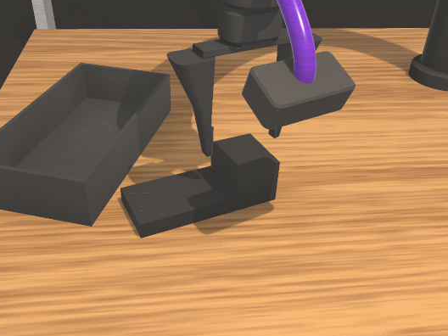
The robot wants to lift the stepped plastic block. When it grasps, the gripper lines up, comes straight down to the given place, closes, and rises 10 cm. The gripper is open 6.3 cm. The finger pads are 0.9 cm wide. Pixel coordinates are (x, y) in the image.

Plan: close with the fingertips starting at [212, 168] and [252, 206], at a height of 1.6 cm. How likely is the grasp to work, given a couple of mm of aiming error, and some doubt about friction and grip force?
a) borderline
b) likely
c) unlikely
c
